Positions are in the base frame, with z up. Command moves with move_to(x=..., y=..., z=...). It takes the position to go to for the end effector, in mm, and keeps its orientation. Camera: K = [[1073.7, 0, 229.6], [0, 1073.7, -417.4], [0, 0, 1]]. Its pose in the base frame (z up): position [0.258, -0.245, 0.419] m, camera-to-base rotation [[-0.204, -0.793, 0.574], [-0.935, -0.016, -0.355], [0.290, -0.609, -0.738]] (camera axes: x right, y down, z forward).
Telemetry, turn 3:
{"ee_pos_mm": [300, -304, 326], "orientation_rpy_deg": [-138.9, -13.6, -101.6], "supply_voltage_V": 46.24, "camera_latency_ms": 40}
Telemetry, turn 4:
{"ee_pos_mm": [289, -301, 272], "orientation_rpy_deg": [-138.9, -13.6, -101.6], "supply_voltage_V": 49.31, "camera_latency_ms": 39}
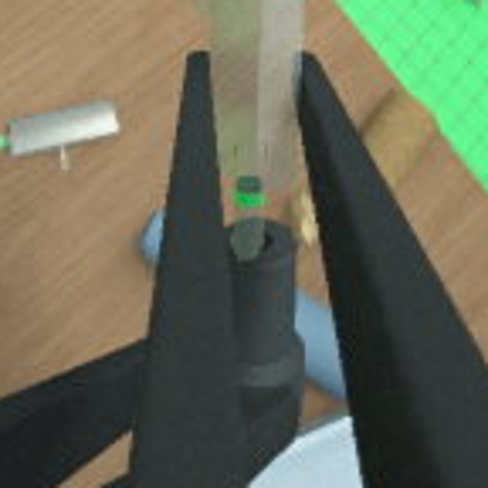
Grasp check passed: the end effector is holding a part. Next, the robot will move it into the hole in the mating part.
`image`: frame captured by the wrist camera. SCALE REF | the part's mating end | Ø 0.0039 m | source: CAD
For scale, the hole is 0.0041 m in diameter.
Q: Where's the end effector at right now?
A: [289, -301, 272]
